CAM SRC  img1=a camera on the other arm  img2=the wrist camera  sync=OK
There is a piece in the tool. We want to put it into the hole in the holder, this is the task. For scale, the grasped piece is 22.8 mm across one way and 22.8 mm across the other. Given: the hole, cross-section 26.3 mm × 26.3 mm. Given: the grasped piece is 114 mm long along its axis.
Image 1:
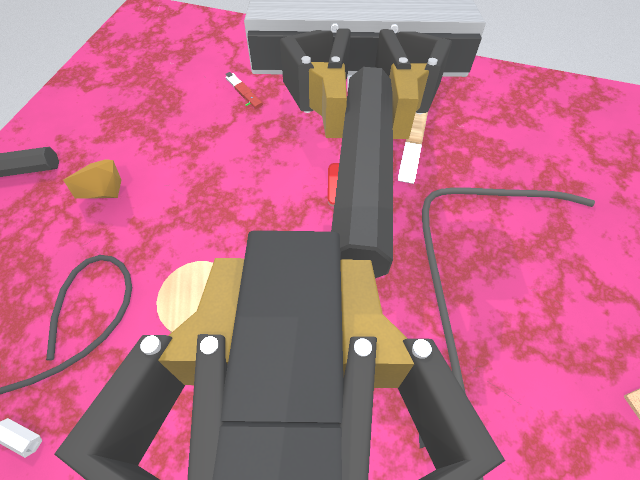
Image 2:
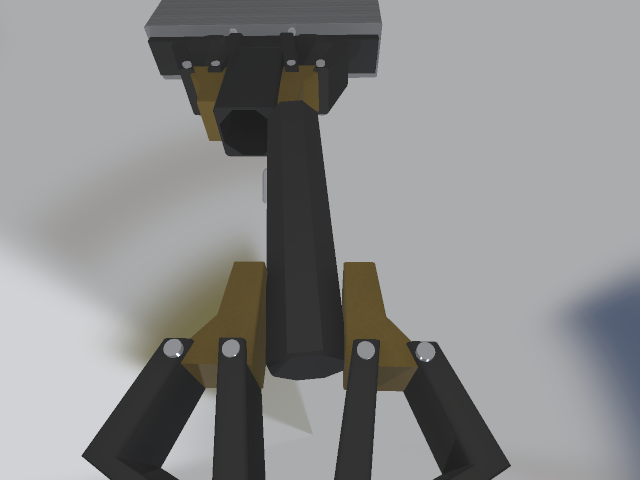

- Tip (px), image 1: (359, 265)
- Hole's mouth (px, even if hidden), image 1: (295, 255)
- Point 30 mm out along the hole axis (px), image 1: (299, 191)
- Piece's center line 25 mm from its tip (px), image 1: (362, 212)
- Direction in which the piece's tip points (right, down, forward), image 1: [-0.11, 0.81, -0.58]
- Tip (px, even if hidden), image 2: (293, 121)
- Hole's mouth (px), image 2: (248, 133)
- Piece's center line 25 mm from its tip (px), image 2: (295, 157)
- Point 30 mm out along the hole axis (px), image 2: (239, 177)
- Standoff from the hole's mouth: 0.0012 m
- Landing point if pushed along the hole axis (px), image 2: (293, 120)
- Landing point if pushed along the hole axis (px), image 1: (359, 268)
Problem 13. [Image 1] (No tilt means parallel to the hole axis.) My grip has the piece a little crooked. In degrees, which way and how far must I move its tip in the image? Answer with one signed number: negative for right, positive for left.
-6°
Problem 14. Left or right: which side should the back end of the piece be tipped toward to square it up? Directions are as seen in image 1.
Left
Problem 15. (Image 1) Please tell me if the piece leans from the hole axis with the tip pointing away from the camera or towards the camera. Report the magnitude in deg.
0 deg
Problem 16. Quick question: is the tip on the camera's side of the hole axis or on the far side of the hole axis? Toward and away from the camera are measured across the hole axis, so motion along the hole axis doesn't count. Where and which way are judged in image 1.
Far side
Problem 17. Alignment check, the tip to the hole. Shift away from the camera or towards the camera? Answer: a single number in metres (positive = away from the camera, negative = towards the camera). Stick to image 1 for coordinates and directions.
-0.0083
